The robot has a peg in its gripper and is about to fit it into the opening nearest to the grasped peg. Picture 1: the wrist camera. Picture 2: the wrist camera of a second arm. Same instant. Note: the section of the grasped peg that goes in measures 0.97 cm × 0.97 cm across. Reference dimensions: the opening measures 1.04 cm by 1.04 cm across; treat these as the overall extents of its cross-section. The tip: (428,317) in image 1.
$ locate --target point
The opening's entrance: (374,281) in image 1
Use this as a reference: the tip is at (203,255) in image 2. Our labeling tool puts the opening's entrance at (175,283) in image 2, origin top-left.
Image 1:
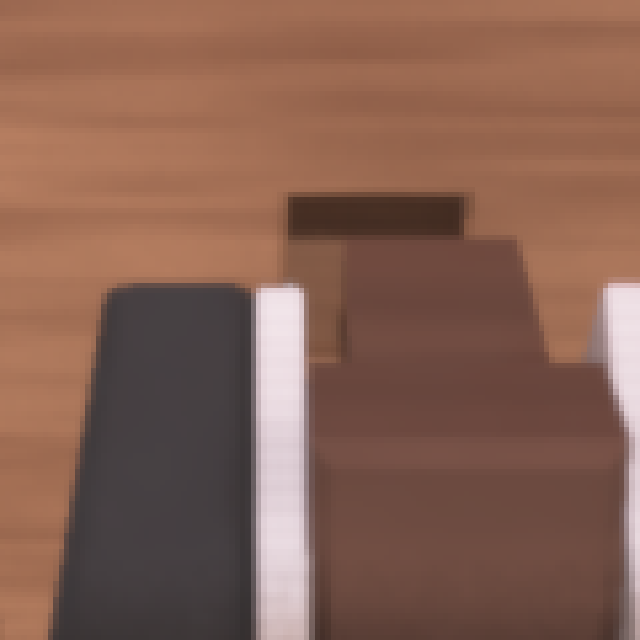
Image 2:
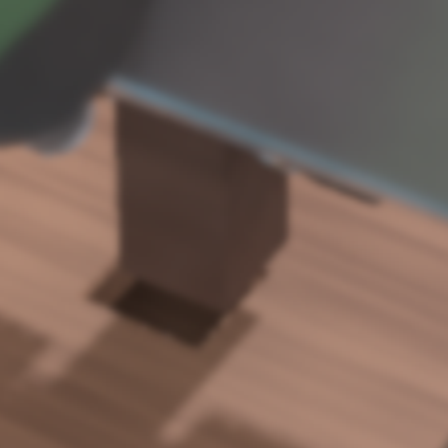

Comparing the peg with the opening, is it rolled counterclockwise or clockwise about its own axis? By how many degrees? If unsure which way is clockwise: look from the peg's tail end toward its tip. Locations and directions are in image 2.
1.1° counterclockwise

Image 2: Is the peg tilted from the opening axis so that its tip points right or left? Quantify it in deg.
2.2° right

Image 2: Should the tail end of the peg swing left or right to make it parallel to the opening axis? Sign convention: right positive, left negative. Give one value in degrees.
+2.2

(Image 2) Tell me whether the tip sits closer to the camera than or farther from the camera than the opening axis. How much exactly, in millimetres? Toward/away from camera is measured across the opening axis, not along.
2 mm closer

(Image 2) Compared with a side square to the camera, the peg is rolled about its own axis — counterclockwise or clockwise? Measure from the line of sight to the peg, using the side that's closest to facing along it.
Clockwise

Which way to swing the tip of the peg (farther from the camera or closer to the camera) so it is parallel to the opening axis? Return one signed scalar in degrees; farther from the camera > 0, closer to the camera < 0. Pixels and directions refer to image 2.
-1.0
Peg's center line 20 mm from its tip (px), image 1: (449,469)
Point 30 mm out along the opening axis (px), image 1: (408,489)
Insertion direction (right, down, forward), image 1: [0.02, -0.35, 0.94]
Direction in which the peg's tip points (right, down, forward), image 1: [0.05, -0.38, 0.92]
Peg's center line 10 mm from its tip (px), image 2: (202,159)
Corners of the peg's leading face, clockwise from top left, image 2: (182,200), (288,240), (226,313), (119,270)
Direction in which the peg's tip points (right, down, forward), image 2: [0.06, 0.79, 0.61]
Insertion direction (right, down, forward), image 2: [0.03, 0.80, 0.60]
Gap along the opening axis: 5 mm
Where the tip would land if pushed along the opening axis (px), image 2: (202,301)
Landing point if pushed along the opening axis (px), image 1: (422,290)

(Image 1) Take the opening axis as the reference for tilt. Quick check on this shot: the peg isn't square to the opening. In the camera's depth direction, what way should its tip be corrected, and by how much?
Away from the camera, 1.6°

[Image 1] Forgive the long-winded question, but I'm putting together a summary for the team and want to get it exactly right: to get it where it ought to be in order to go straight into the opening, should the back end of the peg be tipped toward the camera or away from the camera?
Toward

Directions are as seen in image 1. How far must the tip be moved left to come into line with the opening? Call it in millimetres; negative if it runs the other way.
+3

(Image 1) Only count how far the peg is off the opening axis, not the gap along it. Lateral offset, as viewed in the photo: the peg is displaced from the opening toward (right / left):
Right
